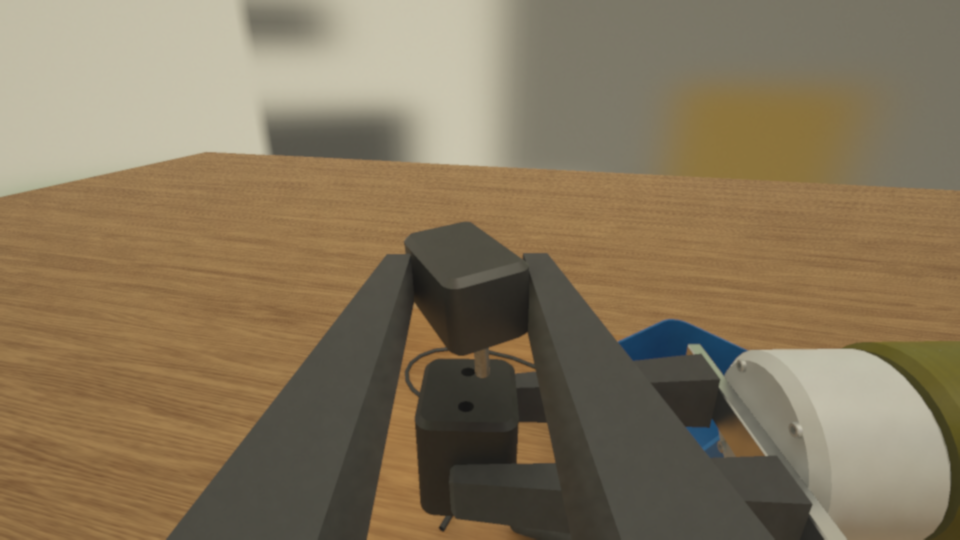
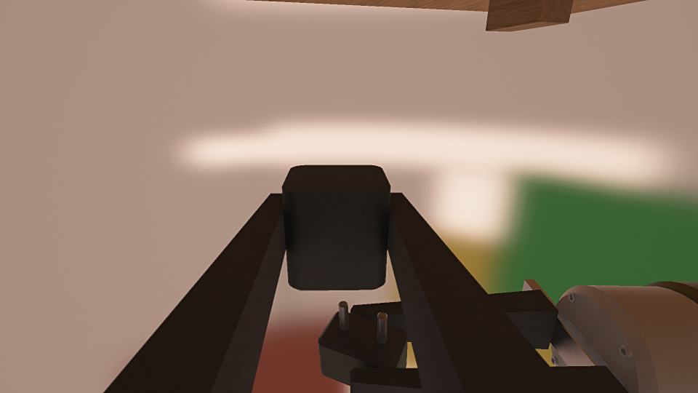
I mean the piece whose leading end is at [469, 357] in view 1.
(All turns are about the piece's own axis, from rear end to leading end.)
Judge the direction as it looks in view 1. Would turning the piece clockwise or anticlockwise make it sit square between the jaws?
clockwise
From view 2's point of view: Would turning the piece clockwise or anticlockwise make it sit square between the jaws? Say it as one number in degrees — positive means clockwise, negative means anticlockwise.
-24
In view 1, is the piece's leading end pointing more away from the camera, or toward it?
away
